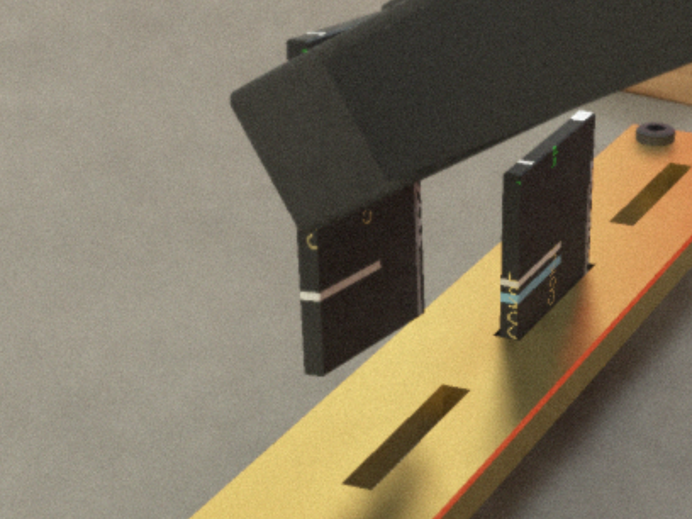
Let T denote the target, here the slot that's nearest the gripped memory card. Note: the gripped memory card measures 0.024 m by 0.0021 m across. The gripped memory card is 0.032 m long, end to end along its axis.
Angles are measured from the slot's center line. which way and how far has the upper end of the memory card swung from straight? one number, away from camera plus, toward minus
+8.0°

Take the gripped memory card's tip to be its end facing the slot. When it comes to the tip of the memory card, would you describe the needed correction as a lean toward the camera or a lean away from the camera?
Away

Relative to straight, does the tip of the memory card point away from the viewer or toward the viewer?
toward

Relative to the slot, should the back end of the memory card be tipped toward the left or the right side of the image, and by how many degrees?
Toward the right side, 1.9 degrees

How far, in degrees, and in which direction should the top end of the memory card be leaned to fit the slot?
1.9° to the right

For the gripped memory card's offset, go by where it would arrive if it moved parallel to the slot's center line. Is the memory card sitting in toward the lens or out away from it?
out

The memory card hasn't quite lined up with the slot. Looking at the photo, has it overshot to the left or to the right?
It has overshot to the left.

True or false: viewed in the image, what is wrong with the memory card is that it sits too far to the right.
False
